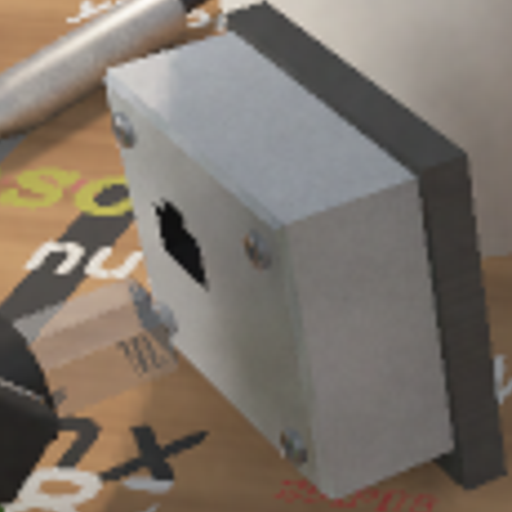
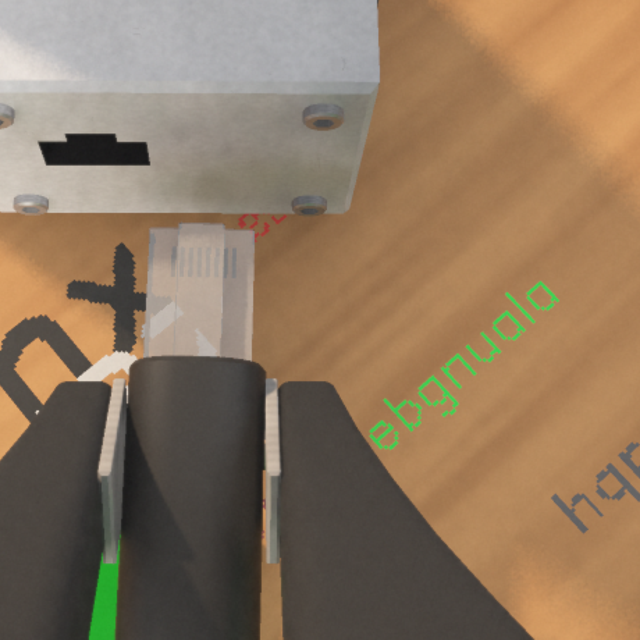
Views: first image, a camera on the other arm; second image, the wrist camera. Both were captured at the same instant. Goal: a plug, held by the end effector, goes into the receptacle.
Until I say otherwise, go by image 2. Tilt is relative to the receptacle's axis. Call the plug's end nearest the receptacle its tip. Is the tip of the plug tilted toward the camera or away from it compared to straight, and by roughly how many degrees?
Toward the camera, 3°
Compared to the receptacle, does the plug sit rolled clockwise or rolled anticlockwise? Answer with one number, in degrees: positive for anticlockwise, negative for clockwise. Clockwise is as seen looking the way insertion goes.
1
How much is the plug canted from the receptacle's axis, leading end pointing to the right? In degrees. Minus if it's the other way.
1
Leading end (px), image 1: [153, 323]
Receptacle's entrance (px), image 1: [181, 246]
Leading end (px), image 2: [203, 235]
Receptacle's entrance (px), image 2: [95, 153]
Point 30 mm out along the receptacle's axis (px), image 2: [84, 413]
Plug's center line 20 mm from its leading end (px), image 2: [196, 413]
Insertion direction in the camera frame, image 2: [0.00, -0.94, 0.34]
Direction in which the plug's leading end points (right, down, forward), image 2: [0.03, -0.96, 0.29]
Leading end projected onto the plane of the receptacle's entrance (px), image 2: [204, 156]
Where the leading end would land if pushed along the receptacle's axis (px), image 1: [228, 295]
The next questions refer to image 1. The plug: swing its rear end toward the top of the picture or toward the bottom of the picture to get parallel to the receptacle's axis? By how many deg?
2° up
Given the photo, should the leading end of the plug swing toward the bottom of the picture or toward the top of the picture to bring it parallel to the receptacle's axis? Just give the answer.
Down
